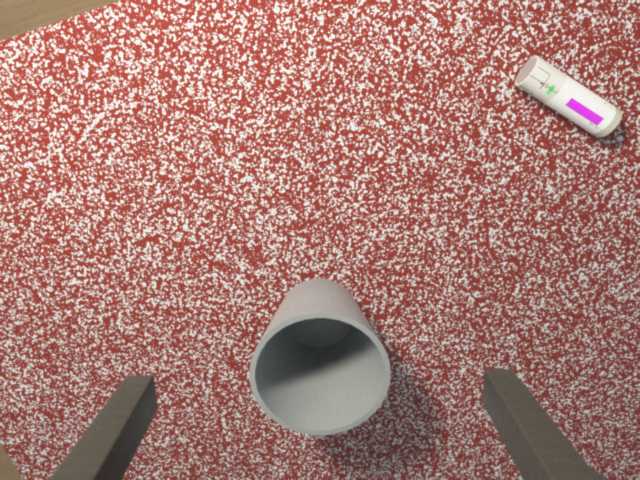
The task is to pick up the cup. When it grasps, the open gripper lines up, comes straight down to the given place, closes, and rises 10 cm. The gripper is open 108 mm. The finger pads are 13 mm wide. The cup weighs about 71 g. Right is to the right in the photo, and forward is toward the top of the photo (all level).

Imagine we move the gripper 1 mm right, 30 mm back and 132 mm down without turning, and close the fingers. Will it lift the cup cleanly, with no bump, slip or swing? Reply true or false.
false

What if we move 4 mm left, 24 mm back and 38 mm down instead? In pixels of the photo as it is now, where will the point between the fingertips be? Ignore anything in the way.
[310, 384]

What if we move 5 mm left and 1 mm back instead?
[305, 393]

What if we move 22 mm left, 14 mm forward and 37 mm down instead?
[264, 302]
